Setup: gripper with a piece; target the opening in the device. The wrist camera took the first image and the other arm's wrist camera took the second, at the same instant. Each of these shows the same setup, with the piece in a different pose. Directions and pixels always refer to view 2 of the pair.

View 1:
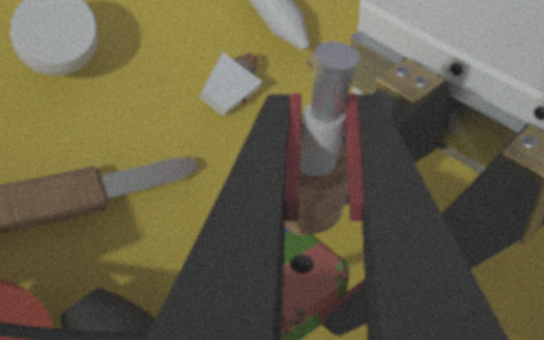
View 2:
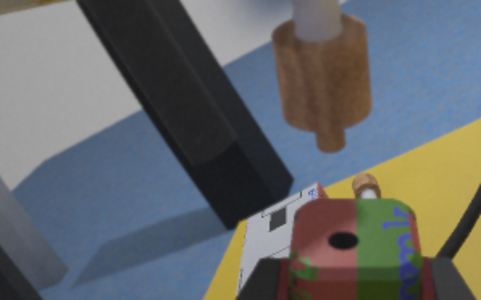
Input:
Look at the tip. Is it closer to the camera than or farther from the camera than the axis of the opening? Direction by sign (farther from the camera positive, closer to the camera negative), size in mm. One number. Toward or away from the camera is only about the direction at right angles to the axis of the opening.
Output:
+2.6
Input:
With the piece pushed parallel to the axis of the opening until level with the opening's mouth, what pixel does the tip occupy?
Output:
(332, 232)

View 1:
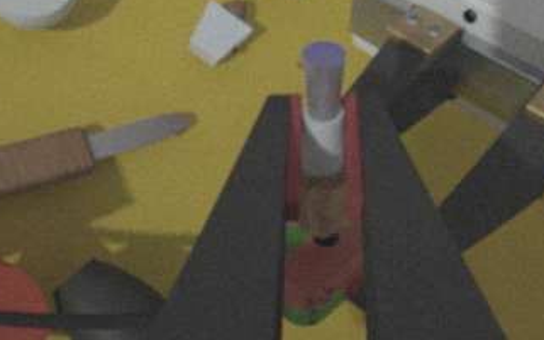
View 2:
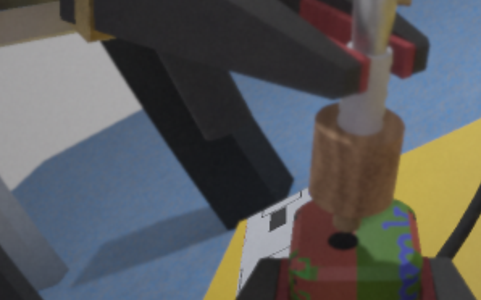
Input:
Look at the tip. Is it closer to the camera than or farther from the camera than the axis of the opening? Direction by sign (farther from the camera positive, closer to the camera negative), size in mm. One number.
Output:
+1.0
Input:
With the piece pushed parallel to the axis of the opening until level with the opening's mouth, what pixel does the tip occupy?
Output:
(346, 237)

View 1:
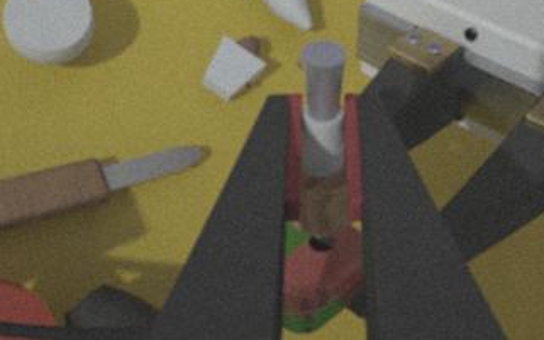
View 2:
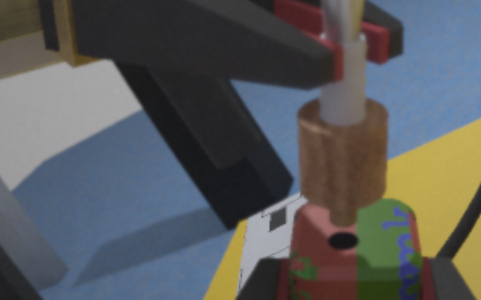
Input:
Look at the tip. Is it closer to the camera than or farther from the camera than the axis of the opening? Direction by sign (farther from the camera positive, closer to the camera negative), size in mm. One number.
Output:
0.0
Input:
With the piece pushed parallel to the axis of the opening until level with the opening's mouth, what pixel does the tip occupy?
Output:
(343, 240)

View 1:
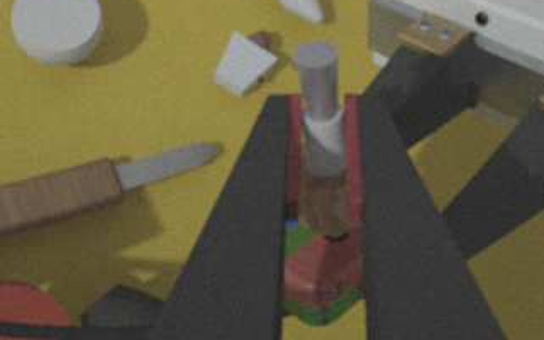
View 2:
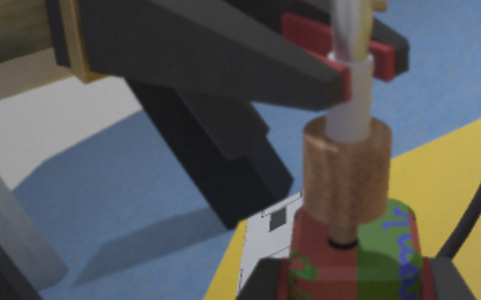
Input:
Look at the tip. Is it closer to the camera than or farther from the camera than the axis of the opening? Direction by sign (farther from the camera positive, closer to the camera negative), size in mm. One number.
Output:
+0.1
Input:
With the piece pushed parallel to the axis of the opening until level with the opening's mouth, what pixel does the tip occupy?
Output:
(343, 240)

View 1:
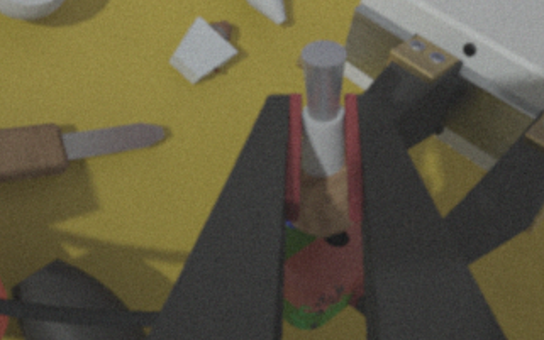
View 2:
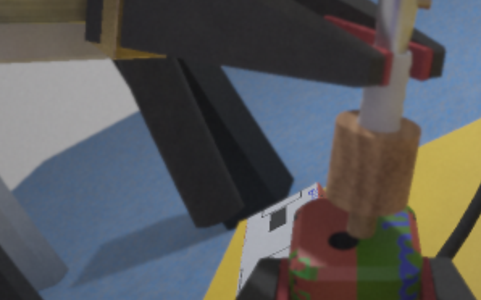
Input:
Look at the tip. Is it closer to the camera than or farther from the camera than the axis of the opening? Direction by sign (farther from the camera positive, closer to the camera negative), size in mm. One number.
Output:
+1.6
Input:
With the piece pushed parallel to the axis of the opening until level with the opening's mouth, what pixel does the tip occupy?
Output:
(360, 235)

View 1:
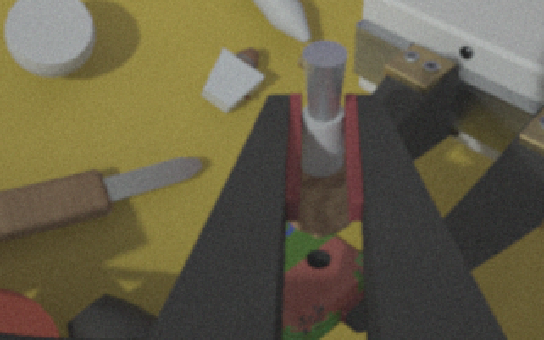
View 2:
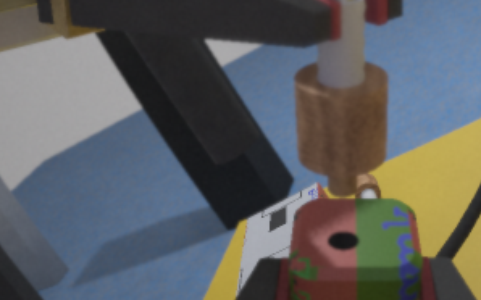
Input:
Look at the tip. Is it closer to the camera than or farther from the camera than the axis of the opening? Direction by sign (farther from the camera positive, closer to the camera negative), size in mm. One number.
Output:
-0.1
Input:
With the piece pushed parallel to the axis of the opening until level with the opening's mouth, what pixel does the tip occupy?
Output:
(342, 241)
